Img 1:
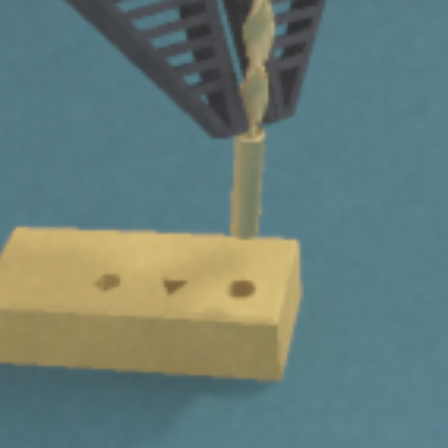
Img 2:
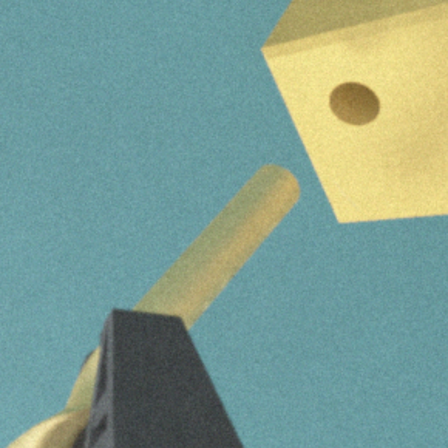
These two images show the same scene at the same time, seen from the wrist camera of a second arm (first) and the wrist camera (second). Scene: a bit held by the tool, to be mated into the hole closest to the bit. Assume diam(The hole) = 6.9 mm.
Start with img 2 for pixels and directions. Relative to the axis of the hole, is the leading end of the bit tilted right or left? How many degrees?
Right, 10°

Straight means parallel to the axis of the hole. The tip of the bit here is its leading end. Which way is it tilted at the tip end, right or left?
right
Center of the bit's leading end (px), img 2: [280, 182]
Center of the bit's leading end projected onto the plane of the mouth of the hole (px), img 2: [329, 90]
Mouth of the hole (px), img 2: [354, 104]

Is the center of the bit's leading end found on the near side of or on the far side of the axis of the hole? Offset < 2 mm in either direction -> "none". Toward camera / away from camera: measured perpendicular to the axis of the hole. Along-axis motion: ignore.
none
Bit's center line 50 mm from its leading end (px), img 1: [257, 45]
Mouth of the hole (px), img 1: [241, 289]
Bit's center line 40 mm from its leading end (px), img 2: [76, 415]
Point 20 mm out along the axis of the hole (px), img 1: [235, 219]
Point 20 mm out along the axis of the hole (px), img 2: [302, 205]
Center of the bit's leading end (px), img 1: [244, 232]
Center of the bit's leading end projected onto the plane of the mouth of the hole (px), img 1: [249, 297]
